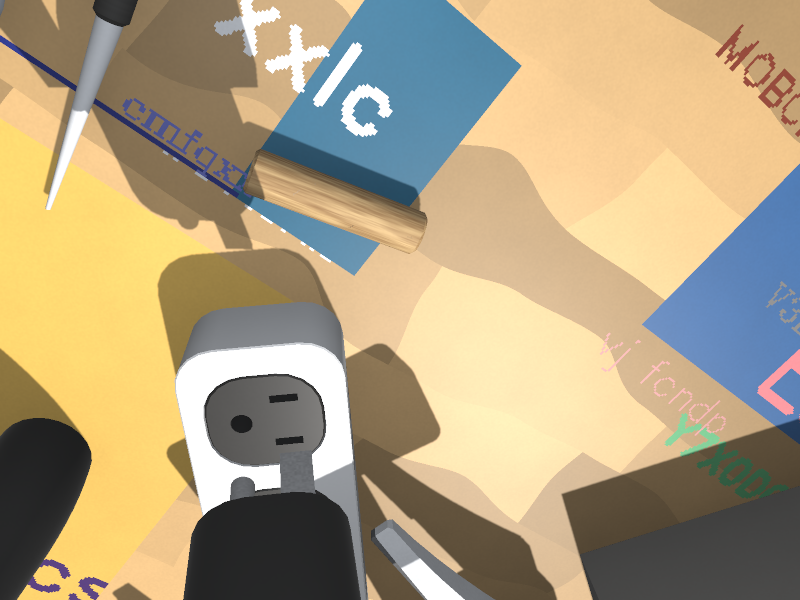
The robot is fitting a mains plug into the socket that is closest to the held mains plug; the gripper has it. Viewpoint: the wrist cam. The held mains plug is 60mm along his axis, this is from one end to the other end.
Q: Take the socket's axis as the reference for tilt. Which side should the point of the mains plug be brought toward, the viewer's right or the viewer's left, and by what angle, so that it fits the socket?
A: The viewer's right, 4.1°
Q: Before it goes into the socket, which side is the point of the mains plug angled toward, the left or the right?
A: It's angled toward the left.
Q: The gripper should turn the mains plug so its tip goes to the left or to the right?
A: So the tip goes to the right.
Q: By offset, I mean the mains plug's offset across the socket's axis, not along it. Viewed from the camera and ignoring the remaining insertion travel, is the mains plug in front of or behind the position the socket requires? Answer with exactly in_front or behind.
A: in_front
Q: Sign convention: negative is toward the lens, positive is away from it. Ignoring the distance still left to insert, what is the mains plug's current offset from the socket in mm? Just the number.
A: -7.5
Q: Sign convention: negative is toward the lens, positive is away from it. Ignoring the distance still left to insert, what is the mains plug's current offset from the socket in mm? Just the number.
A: -7.5
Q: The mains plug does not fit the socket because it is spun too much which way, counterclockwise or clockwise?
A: clockwise
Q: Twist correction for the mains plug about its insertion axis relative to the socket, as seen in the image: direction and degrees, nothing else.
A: counterclockwise 3.0°
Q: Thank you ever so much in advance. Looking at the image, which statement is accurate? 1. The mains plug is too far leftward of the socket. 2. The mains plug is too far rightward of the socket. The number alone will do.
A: 2
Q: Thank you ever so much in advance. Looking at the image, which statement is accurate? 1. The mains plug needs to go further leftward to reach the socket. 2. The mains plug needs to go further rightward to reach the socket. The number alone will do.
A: 1
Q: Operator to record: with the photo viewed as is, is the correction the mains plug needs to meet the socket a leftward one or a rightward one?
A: Leftward
